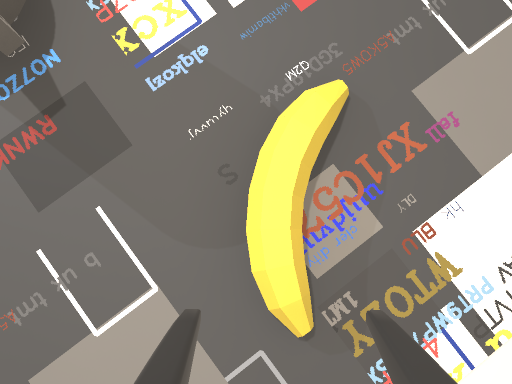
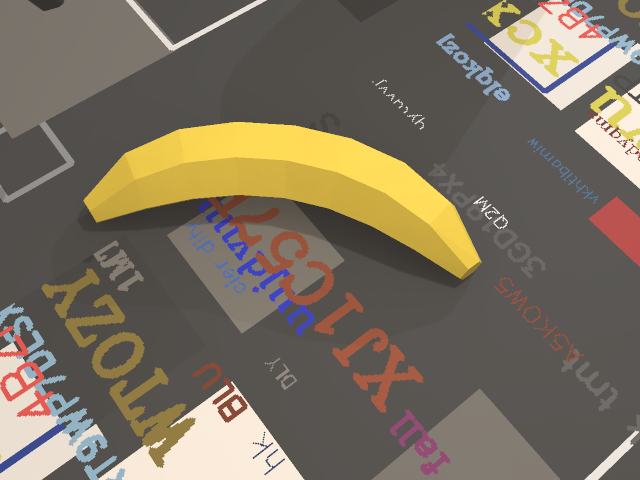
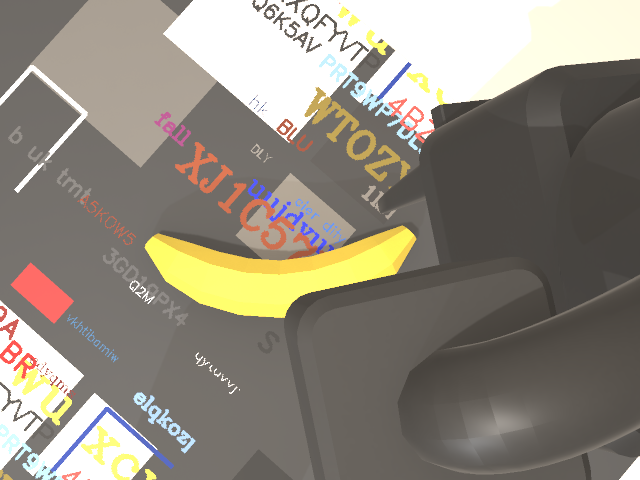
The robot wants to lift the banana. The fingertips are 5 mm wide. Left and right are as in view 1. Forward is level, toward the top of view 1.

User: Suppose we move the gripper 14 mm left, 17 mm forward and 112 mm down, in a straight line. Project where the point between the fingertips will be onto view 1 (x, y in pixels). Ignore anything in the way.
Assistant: (243, 254)

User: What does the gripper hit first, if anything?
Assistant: The banana
